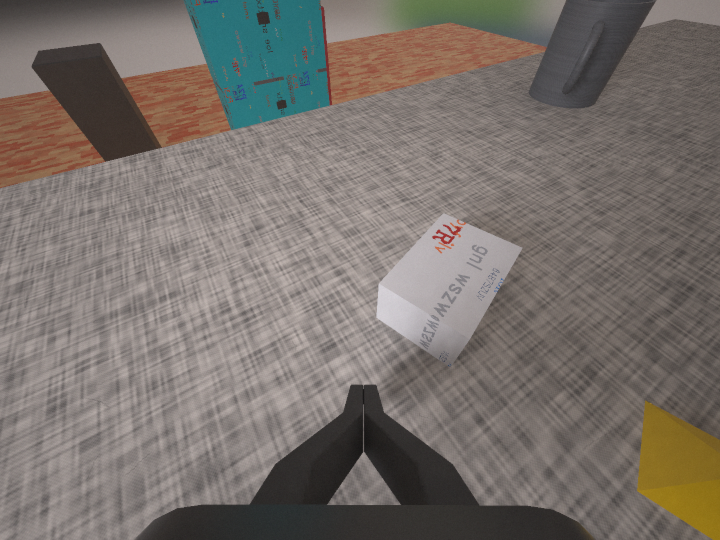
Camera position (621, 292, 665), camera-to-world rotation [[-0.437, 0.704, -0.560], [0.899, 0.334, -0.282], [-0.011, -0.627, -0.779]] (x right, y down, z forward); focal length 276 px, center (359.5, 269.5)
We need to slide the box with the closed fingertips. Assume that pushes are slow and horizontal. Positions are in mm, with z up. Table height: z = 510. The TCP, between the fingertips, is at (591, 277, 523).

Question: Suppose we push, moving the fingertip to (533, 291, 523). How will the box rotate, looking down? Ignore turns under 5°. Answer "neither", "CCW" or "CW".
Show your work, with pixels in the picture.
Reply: The push goes from (363, 402) to (427, 315).
In the picture, it goes mostly up.
The center of mass is at (446, 284). Projected to the push's height, it's at (444, 288).
The push's line passes through the center of mass.
Pushing up, through the center of mass, slides it with almost no turn.
Answer: neither
